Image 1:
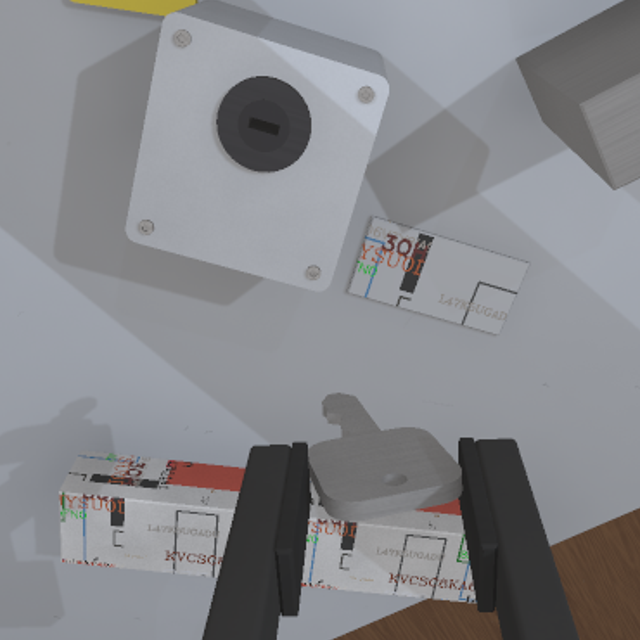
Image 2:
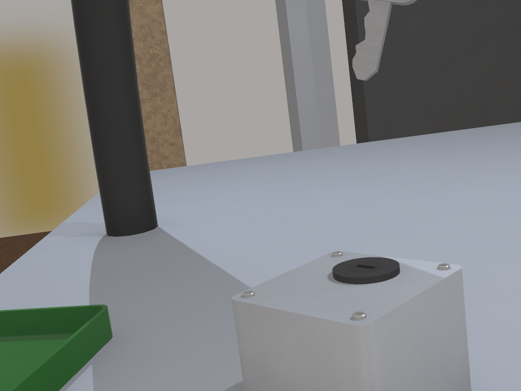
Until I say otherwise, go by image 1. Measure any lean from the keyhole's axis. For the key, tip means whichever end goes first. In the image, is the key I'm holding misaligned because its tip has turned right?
No
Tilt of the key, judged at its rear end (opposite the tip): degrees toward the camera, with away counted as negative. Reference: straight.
13°
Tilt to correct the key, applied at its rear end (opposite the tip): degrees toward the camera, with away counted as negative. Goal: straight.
-13°
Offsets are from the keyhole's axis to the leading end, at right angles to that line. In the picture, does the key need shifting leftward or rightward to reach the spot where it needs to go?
It needs shifting leftward.
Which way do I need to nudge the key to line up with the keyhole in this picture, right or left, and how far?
Left, 27.6 mm
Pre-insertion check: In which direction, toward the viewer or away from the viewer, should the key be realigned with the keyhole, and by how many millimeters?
Toward the viewer, 34.6 mm
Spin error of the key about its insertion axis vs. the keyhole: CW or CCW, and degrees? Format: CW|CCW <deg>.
CCW 19
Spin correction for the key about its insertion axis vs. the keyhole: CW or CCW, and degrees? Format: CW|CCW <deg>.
CW 19
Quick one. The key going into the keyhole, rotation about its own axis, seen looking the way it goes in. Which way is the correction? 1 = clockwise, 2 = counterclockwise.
1
